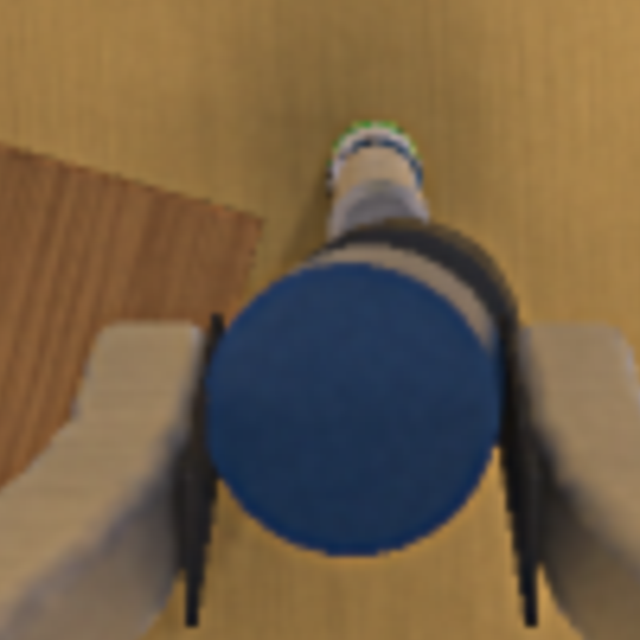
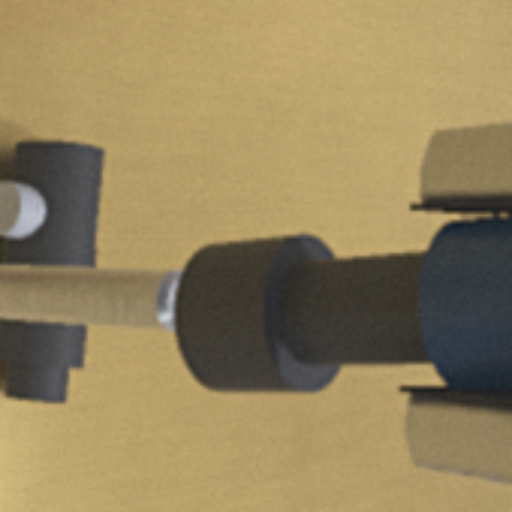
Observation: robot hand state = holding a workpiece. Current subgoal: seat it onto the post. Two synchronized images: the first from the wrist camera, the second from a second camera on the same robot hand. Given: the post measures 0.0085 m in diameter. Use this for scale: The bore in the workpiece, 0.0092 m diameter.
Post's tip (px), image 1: (380, 230)
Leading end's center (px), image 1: (403, 334)
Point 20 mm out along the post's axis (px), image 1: (382, 255)
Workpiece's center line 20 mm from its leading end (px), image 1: (382, 364)
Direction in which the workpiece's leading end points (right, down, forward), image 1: [0.09, -0.10, 0.99]
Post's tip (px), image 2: (182, 300)
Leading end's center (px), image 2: (218, 317)
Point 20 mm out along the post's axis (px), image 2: (311, 307)
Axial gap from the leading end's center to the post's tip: 11.6 mm
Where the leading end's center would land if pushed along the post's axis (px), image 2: (147, 313)
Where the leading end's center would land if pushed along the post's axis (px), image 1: (400, 316)

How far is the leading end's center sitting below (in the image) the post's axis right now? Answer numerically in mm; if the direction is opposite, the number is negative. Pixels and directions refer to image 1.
+7.2

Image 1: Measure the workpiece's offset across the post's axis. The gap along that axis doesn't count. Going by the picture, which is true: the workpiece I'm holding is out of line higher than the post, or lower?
lower

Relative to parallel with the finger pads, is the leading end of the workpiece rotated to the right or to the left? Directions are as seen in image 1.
Right

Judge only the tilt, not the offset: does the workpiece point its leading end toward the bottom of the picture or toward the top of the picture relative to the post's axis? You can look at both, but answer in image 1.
Down

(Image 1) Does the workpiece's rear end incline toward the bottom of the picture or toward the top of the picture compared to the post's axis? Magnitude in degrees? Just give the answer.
2 degrees up

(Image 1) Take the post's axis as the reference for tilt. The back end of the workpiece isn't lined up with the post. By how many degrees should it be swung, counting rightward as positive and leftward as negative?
+5°

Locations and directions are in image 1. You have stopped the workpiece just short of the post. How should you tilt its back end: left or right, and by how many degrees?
Right, 5°

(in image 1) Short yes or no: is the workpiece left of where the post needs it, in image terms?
No

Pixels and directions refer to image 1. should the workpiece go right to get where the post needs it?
no

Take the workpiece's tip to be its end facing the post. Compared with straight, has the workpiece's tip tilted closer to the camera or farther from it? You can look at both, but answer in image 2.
Closer to the camera.

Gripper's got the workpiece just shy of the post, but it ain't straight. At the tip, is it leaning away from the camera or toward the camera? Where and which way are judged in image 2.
Toward
